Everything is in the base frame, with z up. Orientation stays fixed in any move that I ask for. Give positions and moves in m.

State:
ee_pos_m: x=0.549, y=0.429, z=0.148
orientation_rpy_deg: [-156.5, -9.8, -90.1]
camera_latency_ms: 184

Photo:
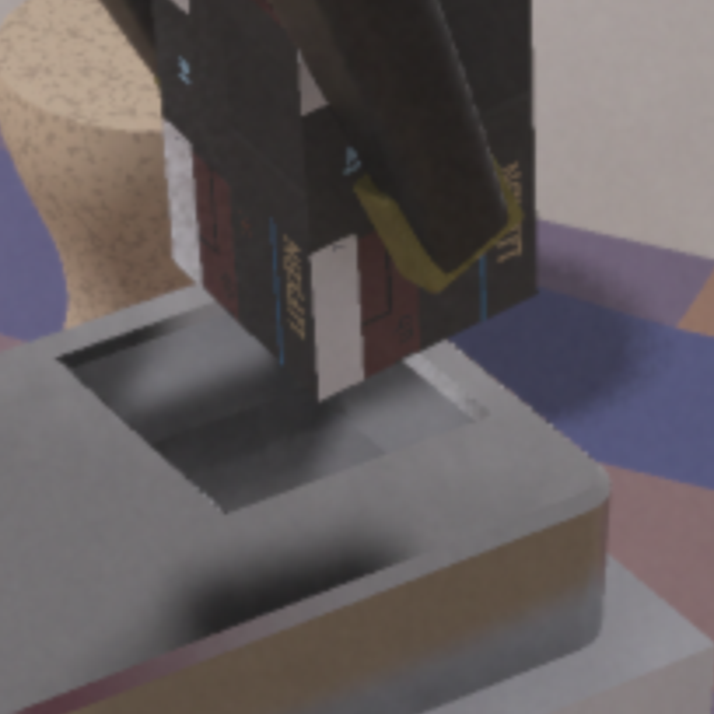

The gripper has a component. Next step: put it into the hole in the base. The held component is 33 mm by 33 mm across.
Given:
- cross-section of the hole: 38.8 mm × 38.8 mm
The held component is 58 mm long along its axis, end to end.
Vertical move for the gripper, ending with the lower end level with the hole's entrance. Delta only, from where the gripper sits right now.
x=0.000, y=0.000, z=-0.026
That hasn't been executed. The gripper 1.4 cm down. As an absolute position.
x=0.549, y=0.429, z=0.134
